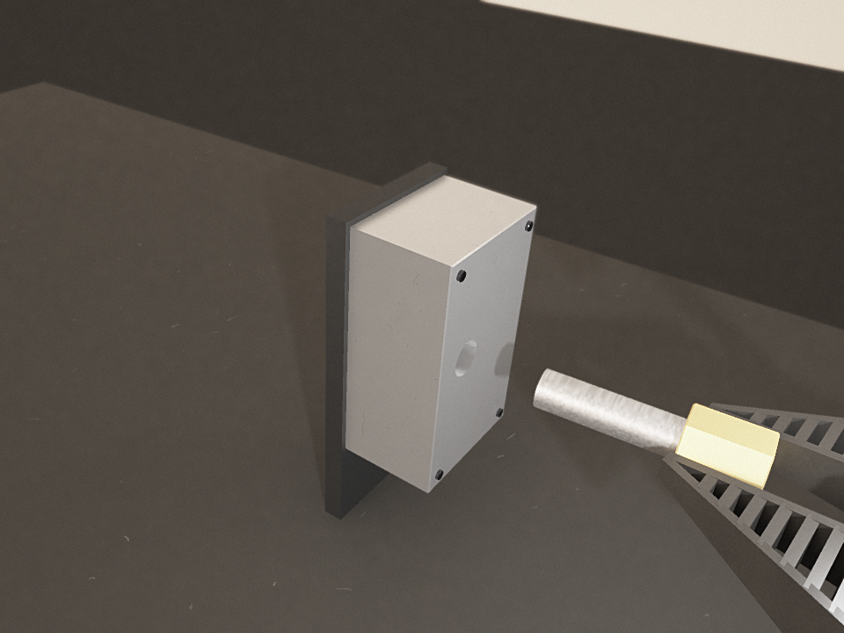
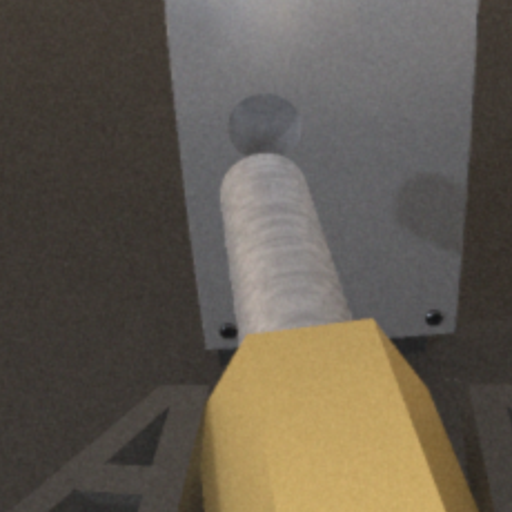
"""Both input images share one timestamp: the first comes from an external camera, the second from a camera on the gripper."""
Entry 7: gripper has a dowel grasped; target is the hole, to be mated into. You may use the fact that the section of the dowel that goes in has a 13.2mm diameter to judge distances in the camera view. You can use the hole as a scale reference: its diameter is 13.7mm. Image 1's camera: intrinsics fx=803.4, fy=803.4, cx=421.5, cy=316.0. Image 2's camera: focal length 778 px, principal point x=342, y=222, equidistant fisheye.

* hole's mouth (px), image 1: x=466, y=358
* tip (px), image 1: x=541, y=387
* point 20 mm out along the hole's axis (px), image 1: x=517, y=381
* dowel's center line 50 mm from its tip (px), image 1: x=694, y=444
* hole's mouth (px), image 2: x=264, y=127
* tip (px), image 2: x=263, y=193
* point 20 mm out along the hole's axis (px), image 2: x=265, y=176
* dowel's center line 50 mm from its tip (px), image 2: x=320, y=431
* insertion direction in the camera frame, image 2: [-0.09, -0.51, 0.86]
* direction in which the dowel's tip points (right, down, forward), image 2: [-0.19, -0.50, 0.84]
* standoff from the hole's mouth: 28.9 mm
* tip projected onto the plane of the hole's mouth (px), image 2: x=263, y=118
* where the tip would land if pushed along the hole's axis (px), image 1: x=466, y=354
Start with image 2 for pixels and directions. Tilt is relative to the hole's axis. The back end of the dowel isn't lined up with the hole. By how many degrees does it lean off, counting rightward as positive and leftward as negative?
+6°
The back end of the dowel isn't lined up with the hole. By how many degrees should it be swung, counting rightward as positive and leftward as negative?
-6°
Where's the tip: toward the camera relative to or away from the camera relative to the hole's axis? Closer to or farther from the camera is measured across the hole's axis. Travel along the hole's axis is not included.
toward
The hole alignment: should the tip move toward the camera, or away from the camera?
away
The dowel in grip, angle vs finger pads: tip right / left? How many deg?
left, 12 deg
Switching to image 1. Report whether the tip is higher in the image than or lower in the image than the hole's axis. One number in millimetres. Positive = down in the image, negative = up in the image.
-1.3
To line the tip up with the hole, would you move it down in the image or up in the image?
down
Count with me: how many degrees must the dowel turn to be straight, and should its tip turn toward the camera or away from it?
5 degrees, away from the camera.
